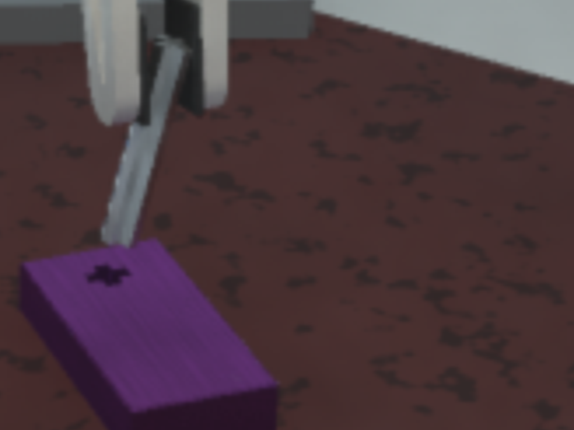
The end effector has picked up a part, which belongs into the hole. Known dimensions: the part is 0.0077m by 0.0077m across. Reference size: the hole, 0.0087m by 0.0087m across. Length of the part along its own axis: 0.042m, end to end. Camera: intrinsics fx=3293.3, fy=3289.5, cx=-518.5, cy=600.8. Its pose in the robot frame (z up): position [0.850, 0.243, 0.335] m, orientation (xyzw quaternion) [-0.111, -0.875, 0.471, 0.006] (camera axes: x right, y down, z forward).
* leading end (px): (119, 239)
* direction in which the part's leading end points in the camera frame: [-0.15, 0.84, 0.53]
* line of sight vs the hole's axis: 61°
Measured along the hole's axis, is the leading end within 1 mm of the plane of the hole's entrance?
no
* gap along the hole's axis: 11.1 mm
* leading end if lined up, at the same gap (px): (108, 225)
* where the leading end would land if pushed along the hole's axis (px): (118, 288)
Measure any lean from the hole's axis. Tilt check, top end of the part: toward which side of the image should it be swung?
Left
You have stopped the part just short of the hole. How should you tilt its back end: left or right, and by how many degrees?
Left, 13°
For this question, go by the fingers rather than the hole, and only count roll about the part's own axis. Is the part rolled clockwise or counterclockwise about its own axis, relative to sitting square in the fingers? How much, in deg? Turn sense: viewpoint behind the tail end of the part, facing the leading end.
Can't tell exactly from this view: probably between 13° counterclockwise and 55° counterclockwise. I'd look again from closer, or from another side.
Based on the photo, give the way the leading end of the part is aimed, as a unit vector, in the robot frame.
[0.24, -0.02, -0.97]
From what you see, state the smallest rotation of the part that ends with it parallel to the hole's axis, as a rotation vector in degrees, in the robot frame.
[1, 14, 0]
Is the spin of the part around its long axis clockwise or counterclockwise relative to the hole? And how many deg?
Unclear from this view: somewhere between 0° and 41° counterclockwise. I'd look again from closer, or from another side.
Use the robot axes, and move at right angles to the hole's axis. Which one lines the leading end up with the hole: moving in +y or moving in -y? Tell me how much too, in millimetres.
-y, 5.9 mm
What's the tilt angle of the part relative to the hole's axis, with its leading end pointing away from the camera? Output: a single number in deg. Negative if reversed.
-4
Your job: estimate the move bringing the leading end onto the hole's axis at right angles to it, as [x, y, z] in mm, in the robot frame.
[0.0, -5.9, 0.0]
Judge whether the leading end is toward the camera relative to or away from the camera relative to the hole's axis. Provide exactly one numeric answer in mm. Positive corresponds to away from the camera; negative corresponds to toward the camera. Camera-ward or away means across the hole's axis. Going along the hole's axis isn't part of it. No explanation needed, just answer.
-5.5
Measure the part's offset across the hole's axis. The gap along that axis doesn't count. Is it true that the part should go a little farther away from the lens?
Yes
